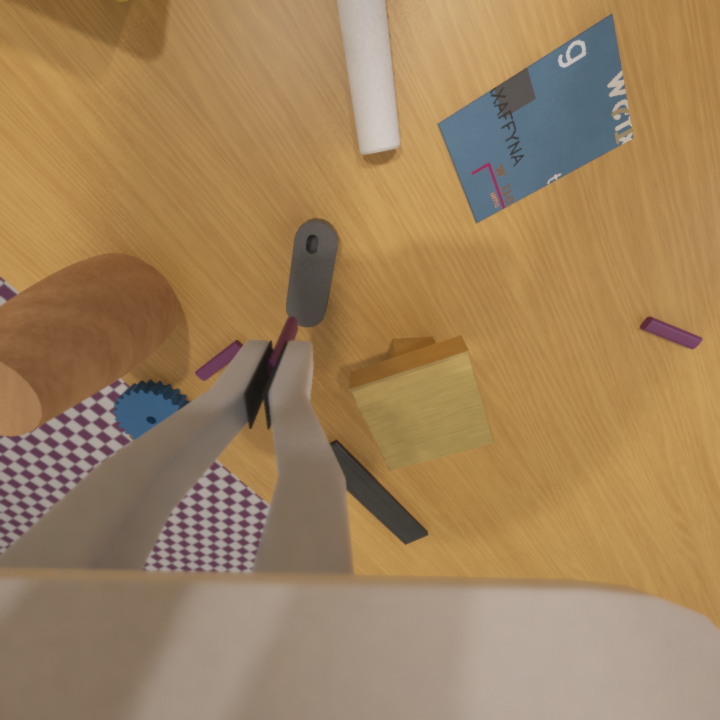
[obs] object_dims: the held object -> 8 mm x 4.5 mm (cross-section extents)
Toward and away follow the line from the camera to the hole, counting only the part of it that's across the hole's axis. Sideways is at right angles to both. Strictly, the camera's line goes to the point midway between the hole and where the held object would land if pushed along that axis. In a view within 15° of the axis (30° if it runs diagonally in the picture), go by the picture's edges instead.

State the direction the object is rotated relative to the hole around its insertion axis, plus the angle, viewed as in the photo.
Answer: counterclockwise, 11°

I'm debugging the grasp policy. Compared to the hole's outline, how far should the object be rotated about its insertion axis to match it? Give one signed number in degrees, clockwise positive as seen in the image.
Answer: 11°

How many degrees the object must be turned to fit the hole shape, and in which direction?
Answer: 11° clockwise

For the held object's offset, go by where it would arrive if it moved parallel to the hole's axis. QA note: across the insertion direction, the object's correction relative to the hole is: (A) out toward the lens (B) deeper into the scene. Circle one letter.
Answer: A
